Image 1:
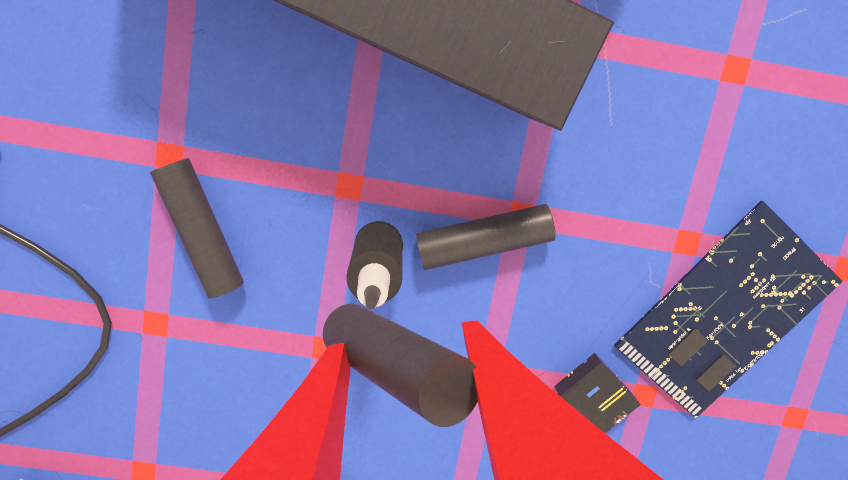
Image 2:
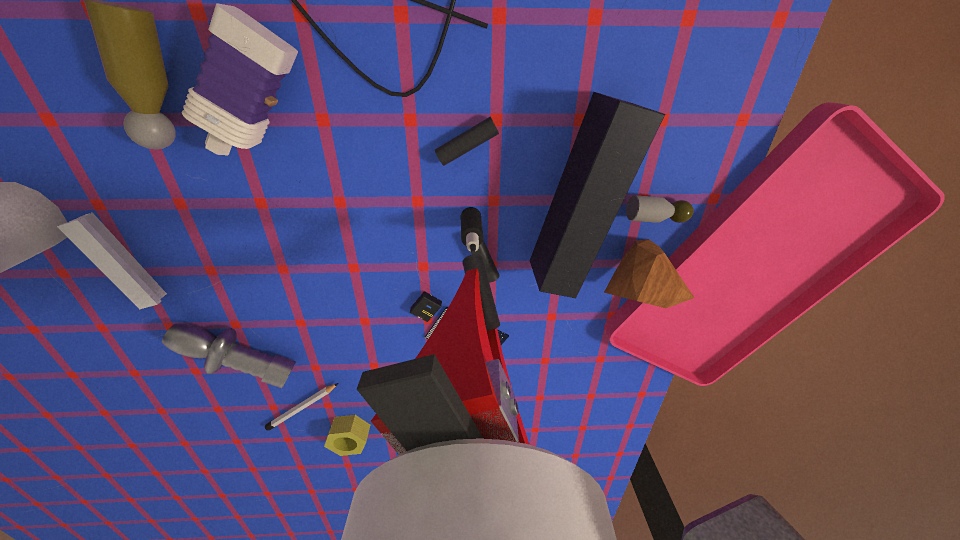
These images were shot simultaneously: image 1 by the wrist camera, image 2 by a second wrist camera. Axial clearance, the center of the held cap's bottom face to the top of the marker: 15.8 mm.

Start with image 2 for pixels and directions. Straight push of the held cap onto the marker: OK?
Not yet. Swing the held cap's tail end 9° to the left and 27° toward the viewer, pivoting on its leading end. Move the held cap 1 mm to the right and 4 mm away from the viewer. Then slide it straight on.
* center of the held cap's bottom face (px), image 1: (348, 330)
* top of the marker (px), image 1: (371, 304)
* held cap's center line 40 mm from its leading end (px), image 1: (446, 388)
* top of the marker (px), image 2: (473, 252)
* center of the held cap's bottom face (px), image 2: (472, 260)
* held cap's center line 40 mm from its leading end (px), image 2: (488, 324)
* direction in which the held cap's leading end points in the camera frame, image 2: [-0.21, -0.84, 0.50]
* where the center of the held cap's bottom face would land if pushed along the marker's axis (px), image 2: (471, 246)
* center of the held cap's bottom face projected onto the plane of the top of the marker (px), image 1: (353, 305)
